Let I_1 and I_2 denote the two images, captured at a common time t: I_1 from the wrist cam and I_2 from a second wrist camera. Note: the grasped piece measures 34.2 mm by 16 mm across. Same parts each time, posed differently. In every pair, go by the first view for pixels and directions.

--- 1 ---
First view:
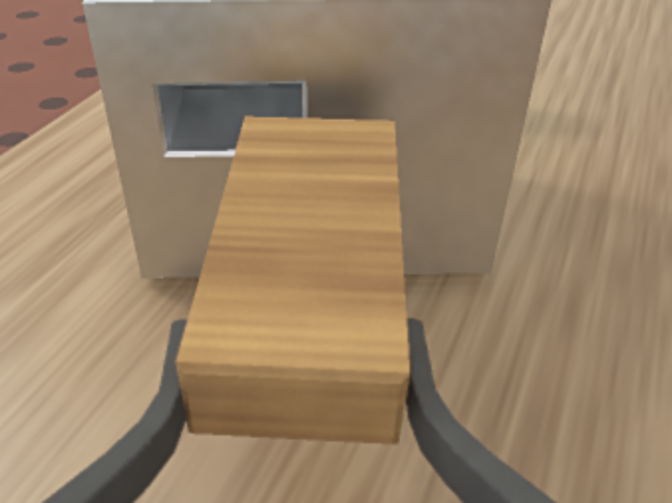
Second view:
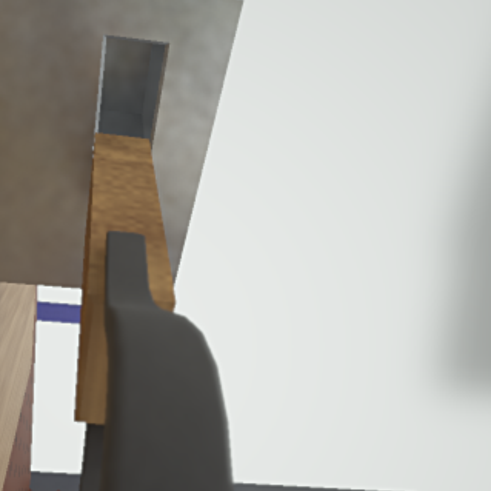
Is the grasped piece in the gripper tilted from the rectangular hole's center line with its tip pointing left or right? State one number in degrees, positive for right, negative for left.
4.2
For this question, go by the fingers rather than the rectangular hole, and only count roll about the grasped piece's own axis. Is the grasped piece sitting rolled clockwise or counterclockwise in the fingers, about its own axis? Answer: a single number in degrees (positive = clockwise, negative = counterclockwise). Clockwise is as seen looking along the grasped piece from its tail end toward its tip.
0.0
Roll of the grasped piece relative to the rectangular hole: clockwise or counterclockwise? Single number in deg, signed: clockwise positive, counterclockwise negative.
0.7
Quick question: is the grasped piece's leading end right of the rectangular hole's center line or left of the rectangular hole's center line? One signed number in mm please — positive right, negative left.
21

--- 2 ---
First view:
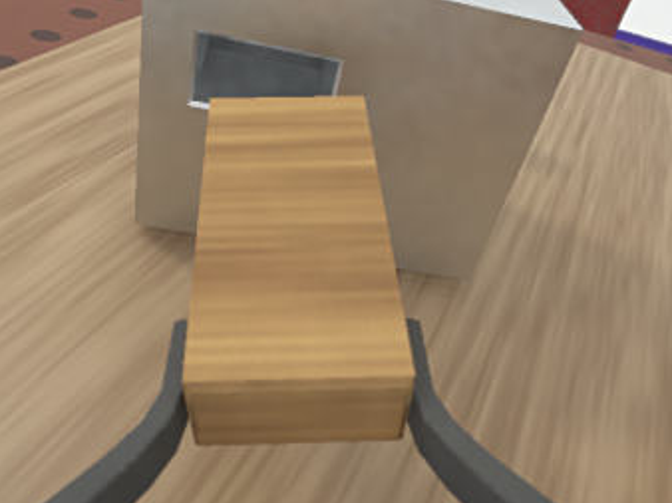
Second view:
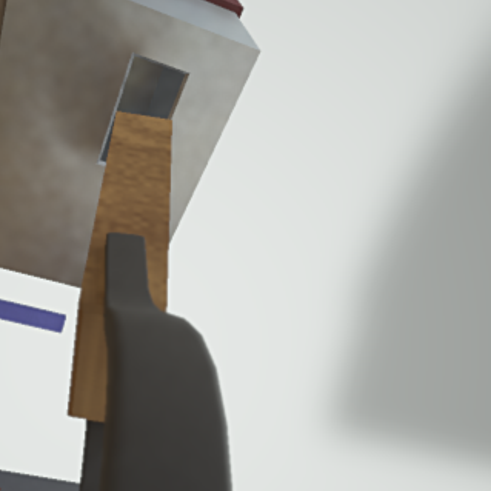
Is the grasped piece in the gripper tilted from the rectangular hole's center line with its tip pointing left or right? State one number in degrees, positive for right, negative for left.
-2.8
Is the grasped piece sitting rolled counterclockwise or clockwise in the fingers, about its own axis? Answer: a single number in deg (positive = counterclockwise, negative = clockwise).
0.0
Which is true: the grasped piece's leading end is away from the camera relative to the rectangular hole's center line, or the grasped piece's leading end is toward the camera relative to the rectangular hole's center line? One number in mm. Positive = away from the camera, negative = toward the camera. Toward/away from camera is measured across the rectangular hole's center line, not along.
1
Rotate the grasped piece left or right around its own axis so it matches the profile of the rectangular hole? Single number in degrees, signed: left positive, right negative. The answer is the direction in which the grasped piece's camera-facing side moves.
-11.2
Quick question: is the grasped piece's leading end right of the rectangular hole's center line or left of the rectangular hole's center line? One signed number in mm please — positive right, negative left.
6

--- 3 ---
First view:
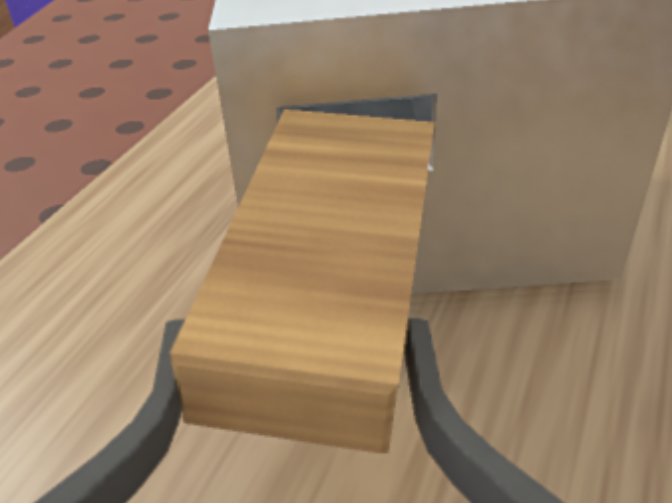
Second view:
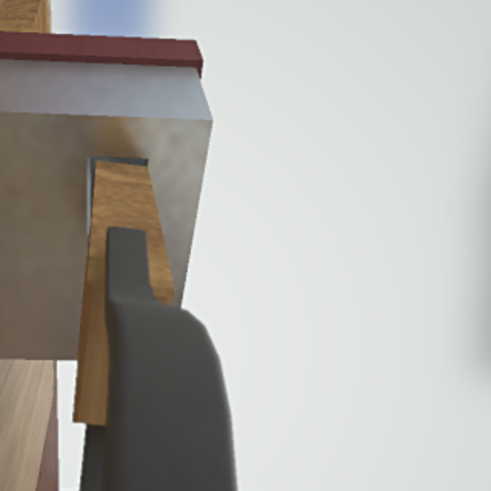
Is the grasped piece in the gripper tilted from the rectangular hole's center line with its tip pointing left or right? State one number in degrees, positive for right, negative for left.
11.6
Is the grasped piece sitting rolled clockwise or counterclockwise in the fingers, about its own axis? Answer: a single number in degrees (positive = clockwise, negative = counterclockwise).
-0.1
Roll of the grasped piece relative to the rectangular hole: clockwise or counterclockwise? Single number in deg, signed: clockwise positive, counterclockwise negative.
4.8
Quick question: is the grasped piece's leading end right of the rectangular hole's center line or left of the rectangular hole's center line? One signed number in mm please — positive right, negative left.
0

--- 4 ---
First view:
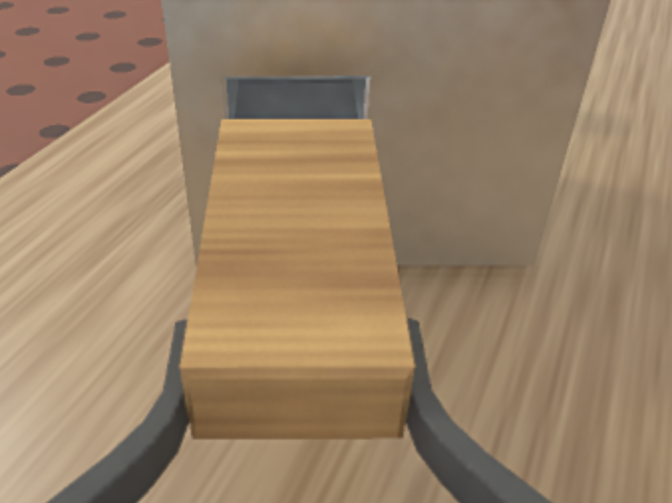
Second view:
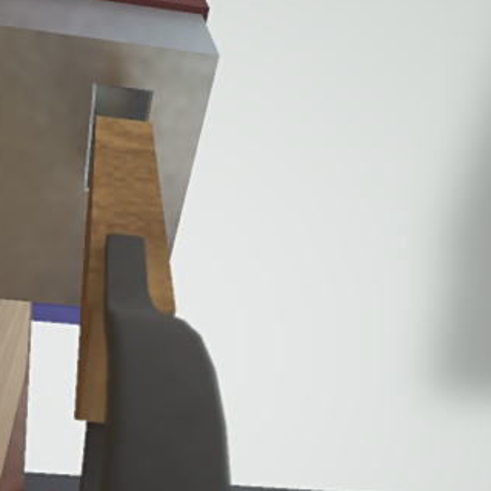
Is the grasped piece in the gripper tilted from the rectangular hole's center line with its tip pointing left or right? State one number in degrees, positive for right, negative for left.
0.0
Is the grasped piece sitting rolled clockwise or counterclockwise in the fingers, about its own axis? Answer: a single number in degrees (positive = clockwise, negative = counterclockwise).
0.0
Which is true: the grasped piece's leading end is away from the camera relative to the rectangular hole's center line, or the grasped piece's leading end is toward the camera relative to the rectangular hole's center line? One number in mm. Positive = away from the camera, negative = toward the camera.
0
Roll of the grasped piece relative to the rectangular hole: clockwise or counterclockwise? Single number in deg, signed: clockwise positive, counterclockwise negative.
0.0
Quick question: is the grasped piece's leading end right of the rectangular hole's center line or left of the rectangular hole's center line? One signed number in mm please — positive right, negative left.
0
